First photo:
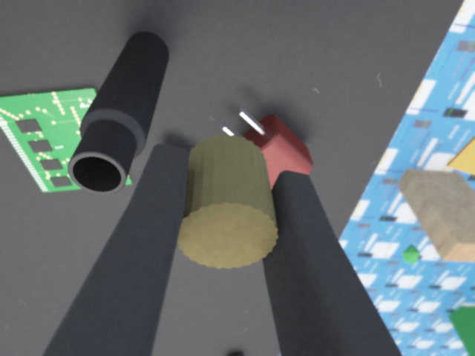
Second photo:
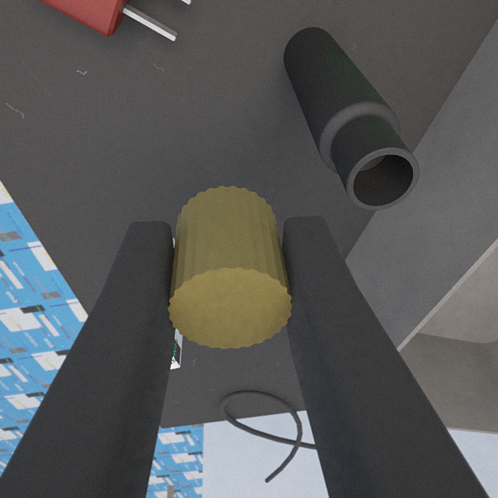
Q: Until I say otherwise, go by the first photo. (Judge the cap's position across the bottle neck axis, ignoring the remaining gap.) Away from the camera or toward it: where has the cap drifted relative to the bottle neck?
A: Toward it
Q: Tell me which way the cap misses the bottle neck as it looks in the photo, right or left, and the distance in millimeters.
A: Right, 36 millimeters
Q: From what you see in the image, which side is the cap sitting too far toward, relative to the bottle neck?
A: The right
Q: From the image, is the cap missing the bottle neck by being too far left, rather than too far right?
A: No
